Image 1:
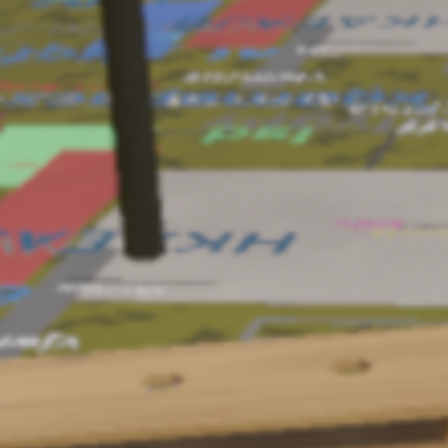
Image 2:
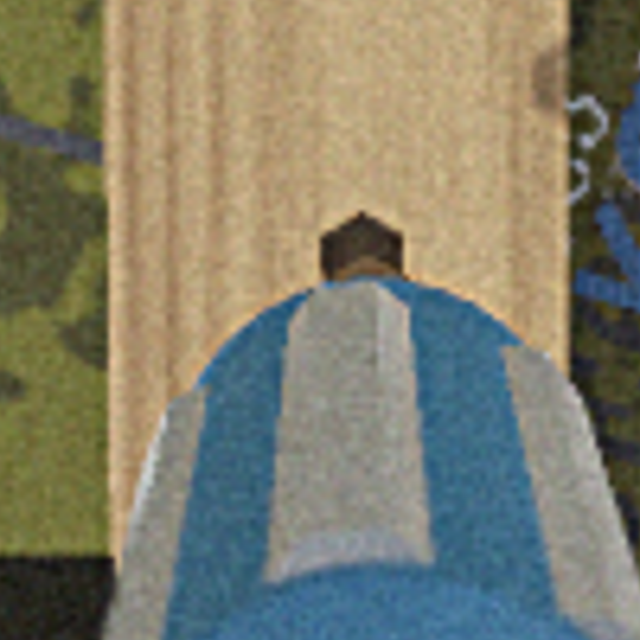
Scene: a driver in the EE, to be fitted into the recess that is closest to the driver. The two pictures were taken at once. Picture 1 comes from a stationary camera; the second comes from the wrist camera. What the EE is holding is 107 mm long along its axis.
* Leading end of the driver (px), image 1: (145, 257)
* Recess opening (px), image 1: (162, 381)
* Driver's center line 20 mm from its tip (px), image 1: (132, 118)
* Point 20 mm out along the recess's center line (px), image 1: (149, 247)
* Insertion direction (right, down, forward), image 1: [0.06, 0.90, 0.42]
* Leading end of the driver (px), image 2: (368, 298)
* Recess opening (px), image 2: (362, 258)
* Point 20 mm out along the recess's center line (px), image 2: (376, 313)
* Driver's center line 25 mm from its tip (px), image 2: (371, 379)
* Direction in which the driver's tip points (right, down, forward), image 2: [-0.01, -0.08, 1.00]
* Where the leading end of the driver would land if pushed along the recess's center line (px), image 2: (356, 248)
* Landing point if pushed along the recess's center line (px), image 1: (156, 382)
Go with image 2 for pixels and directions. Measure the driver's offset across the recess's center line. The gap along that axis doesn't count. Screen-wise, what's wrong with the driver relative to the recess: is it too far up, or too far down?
It's too far up on the screen.
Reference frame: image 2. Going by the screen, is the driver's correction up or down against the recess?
The correction is down on the screen.
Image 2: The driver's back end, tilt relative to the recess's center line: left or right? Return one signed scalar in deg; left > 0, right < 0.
2
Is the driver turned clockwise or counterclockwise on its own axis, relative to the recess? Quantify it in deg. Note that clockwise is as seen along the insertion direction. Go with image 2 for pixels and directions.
0 deg
